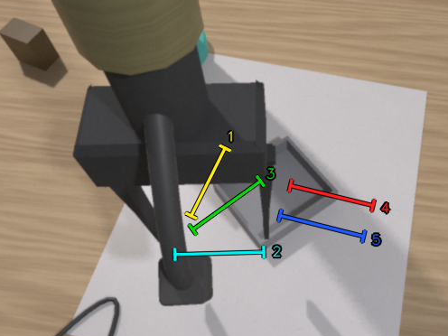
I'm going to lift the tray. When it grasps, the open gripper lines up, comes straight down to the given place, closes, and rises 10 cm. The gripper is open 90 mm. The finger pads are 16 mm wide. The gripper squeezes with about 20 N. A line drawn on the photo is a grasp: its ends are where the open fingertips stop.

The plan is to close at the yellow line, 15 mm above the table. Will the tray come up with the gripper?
No.
